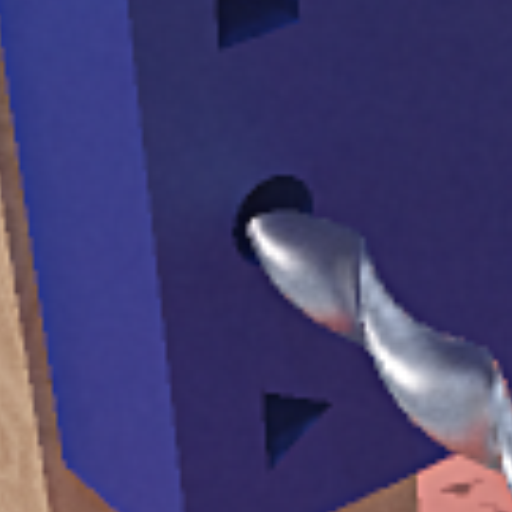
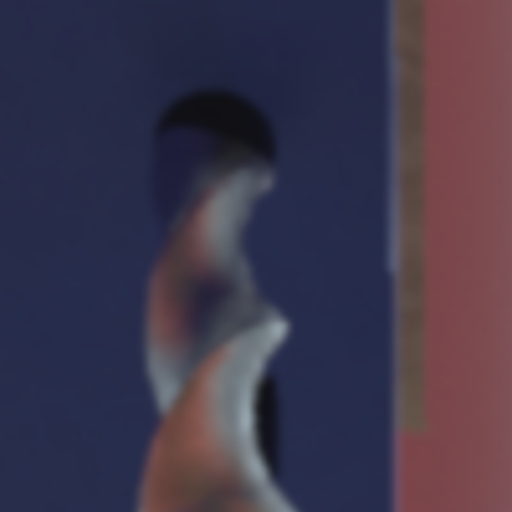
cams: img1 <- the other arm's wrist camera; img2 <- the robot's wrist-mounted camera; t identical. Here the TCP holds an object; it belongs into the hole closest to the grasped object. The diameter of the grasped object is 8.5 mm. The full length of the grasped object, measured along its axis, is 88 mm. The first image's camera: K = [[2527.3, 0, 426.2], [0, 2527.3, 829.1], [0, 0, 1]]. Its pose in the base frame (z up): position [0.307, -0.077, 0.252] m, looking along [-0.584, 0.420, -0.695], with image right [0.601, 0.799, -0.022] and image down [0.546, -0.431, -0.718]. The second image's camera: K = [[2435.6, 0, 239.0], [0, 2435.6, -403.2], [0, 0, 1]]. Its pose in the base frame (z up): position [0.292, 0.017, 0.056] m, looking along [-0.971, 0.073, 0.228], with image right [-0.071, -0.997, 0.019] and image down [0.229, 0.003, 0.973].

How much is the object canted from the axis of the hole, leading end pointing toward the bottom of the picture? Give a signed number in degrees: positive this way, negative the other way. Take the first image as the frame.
-5

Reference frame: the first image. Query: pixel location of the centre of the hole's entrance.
(273, 220)

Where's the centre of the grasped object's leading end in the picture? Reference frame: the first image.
(286, 230)

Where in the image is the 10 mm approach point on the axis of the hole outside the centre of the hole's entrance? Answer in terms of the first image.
(337, 266)

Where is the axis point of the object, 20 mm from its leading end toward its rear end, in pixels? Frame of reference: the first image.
(402, 339)

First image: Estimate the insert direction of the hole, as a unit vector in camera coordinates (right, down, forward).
[-0.60, -0.55, 0.58]

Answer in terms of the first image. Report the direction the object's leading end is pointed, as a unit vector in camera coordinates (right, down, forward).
[-0.53, -0.61, 0.60]

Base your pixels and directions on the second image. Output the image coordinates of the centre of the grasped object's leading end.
(212, 159)

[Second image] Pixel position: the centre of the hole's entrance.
(214, 146)

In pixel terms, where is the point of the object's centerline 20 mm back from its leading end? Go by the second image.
(215, 296)

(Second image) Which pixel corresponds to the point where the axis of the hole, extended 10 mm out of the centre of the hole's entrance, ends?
(201, 213)

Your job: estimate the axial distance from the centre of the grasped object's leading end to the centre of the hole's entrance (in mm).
2.1

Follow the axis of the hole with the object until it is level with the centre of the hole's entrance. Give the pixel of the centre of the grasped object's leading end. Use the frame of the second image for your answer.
(214, 146)

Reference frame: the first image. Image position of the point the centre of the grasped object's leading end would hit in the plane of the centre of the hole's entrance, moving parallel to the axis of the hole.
(273, 221)

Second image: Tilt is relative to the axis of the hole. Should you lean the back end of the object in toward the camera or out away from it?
away

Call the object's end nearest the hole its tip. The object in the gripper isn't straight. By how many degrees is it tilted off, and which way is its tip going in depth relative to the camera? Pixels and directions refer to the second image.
3°, tip away from the camera
